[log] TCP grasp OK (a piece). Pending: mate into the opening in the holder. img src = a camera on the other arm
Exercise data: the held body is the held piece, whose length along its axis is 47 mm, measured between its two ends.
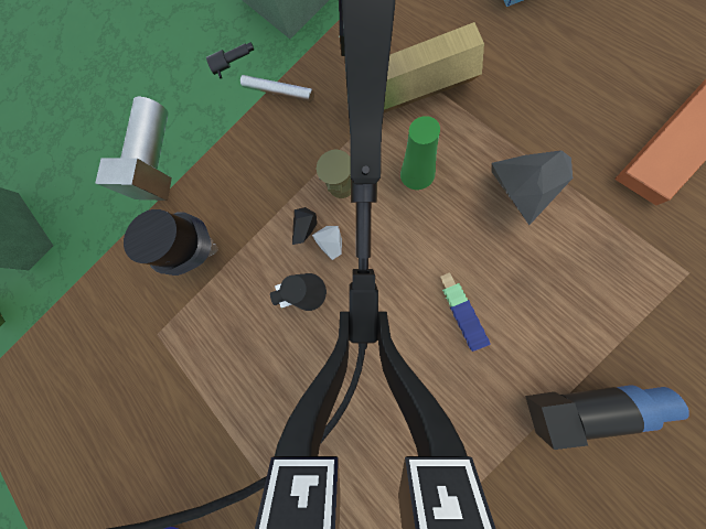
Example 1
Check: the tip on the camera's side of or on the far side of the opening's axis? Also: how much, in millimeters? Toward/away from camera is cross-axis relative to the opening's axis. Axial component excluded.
Unclear from this view: somewhere between 5.0 mm to the camera's side and 6.0 mm to the far side. A closer look or another angle would help.
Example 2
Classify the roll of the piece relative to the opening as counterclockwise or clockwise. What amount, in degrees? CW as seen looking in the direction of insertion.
Hard to tell from this view: somewhere between 9° clockwise and 23° counterclockwise. A closer look or another angle would help.
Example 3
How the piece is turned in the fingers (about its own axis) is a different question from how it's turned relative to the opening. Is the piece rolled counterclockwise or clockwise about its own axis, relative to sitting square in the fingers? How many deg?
Unclear from this view: somewhere between 9° clockwise and 24° counterclockwise. A closer look or another angle would help.
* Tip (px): [363, 268]
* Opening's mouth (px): [363, 271]
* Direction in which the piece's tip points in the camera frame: [0.00, 0.98, 0.19]
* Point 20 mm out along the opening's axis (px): [363, 228]
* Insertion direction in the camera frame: [0.00, 0.98, 0.19]
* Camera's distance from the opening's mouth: 12.8 cm
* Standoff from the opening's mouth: 1.6 mm
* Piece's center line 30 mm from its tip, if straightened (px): [363, 201]
